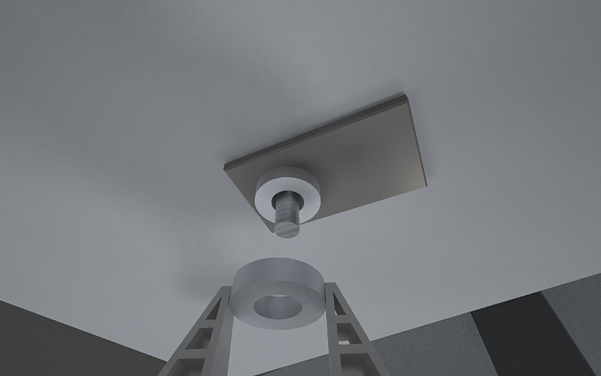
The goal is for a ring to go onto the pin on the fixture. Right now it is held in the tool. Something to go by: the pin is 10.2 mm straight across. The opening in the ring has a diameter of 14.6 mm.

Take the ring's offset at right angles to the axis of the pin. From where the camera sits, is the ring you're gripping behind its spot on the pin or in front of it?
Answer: In front
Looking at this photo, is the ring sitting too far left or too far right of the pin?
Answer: It's sitting too far left.
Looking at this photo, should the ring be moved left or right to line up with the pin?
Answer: It should be moved right.
